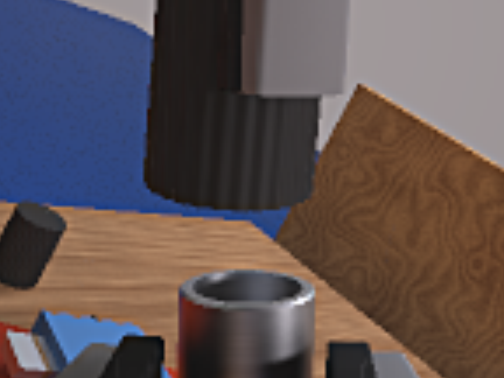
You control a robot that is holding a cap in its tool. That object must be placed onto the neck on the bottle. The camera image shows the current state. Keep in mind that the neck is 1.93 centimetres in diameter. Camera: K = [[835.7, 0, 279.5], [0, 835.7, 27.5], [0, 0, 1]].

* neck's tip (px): x=247, y=286
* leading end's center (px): x=228, y=184
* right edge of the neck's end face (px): x=314, y=287
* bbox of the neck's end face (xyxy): [179, 268, 314, 307]
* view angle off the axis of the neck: 74°
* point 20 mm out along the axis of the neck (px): x=250, y=144
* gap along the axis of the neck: 14 mm
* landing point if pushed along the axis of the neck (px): x=226, y=277

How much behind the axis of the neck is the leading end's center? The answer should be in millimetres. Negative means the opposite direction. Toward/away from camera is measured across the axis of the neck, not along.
5

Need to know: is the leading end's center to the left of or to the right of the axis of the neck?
left

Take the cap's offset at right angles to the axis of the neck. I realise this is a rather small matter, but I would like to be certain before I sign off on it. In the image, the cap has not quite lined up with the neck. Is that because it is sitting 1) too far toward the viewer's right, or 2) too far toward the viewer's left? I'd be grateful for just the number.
2

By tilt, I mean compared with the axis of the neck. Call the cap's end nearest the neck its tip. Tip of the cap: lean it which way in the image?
Right

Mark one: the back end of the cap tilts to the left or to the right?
right

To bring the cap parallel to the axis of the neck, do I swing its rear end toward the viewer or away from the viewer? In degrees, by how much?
away, 7°

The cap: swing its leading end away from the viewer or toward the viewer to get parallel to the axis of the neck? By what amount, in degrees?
toward, 7°
